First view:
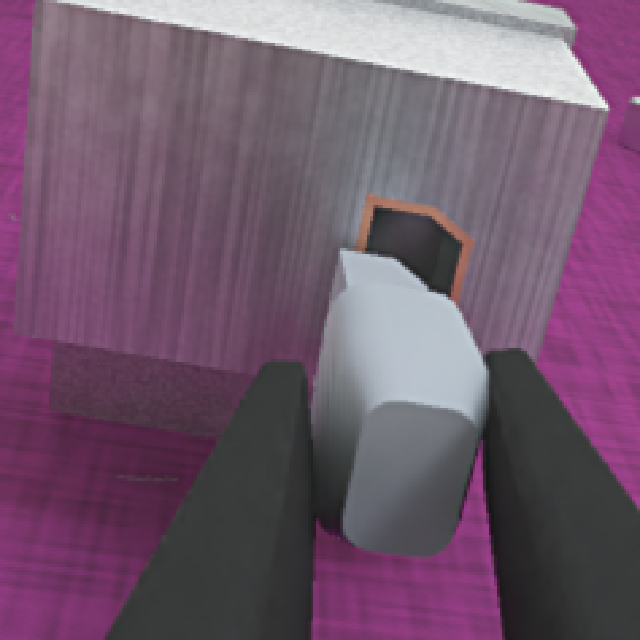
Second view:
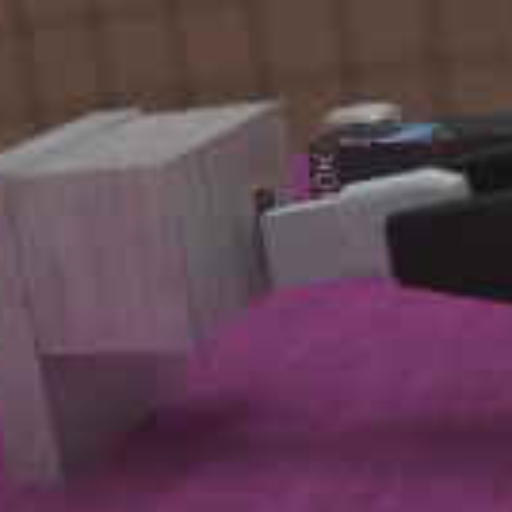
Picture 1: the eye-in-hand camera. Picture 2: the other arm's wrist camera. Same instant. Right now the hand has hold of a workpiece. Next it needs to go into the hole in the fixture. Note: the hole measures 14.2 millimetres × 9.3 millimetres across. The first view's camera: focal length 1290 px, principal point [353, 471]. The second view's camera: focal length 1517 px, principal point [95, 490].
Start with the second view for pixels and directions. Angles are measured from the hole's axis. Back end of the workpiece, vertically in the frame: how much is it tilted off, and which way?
6.8°, up
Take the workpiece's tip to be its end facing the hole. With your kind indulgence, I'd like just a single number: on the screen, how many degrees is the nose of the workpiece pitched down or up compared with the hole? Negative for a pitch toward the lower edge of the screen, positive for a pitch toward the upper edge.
-6.8°
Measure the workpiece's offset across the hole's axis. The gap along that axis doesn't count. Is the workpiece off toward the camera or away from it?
toward
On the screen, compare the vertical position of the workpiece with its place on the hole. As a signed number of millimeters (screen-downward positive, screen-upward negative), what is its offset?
+5 mm
